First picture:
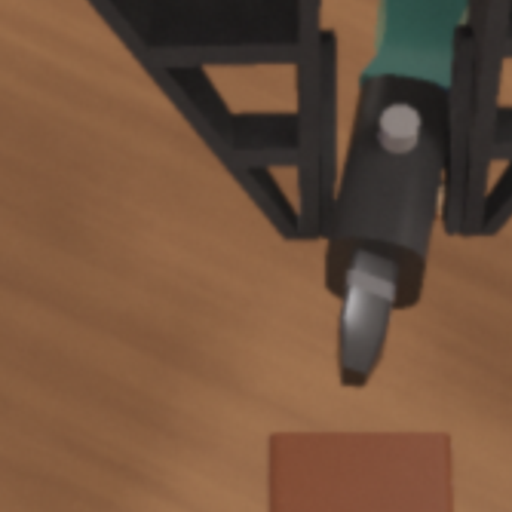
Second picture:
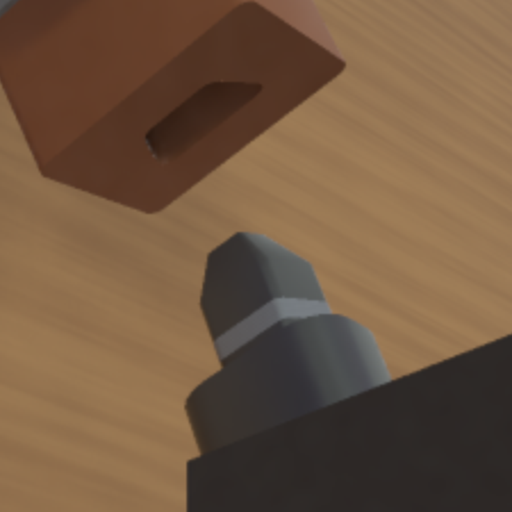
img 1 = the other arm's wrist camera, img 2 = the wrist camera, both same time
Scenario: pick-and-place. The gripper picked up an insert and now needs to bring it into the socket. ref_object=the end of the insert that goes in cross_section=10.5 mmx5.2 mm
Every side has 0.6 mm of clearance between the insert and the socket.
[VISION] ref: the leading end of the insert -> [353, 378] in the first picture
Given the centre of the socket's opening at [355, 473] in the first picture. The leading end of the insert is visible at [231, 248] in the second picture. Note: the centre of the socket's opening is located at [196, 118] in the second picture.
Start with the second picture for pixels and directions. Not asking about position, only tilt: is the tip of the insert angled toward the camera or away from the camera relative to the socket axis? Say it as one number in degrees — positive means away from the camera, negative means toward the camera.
10
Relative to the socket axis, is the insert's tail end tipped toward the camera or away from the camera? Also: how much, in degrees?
10° toward
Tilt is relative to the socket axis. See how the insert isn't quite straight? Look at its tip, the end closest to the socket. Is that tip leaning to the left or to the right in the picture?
Right
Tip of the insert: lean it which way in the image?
Left
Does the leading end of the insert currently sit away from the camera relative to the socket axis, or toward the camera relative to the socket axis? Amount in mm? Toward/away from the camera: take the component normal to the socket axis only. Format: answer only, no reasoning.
0.7 mm away
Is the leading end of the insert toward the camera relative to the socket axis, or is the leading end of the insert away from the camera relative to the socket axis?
Away
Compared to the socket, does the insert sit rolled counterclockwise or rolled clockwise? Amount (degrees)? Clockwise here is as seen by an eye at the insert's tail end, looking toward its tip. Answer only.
0°
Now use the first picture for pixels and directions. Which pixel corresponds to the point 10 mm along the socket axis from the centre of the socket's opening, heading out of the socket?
[353, 386]
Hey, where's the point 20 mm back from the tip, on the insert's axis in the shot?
[384, 219]
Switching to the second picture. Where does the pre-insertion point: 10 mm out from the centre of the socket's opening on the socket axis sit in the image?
[243, 216]
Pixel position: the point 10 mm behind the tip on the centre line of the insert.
[268, 345]
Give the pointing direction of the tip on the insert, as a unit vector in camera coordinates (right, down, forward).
[-0.30, -0.87, 0.40]
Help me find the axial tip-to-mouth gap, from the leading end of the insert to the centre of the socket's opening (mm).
11.8
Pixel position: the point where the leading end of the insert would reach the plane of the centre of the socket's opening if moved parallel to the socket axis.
[176, 132]
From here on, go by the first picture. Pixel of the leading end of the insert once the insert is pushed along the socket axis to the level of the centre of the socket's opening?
[355, 480]
